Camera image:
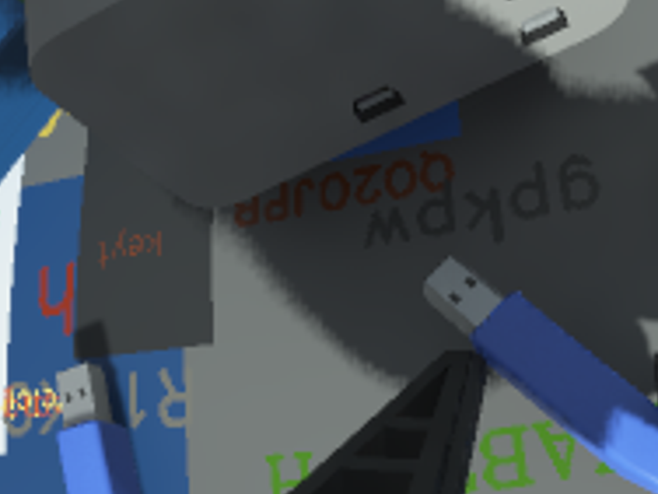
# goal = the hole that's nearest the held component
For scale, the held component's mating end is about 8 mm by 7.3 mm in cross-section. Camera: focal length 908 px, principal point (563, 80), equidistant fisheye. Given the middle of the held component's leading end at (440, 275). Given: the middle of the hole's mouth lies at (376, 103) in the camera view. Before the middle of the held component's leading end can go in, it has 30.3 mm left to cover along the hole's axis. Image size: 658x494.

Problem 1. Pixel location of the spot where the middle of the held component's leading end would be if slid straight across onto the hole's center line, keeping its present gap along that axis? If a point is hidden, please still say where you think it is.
(438, 260)
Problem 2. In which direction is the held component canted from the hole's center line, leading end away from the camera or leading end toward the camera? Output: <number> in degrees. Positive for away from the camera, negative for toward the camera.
+2.4
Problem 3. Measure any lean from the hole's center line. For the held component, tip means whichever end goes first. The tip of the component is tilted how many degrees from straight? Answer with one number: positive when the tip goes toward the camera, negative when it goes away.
-2.4°
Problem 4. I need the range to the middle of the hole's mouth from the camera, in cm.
15.3 cm
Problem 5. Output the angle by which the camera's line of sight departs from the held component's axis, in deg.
69.0°
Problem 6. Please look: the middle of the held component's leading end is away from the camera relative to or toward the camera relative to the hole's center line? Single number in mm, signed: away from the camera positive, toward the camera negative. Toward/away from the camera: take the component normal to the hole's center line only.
+6.2
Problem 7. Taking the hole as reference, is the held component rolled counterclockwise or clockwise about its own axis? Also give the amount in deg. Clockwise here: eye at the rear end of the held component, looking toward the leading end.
Unclear from this view: somewhere between 24.0° clockwise and 9.0° counterclockwise. A closer look or another angle would help.
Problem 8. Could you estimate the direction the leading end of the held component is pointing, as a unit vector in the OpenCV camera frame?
[-0.75, -0.54, 0.38]
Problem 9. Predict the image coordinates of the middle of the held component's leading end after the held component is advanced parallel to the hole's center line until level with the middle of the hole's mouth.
(380, 122)
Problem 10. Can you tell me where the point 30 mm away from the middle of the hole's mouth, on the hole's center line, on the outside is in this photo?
(437, 259)
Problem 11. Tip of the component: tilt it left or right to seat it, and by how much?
Right by 24.9°
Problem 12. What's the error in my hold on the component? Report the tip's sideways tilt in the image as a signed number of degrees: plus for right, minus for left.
-24.9°
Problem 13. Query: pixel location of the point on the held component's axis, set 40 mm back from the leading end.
(635, 439)
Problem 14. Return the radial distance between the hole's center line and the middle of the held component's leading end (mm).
6.3 mm
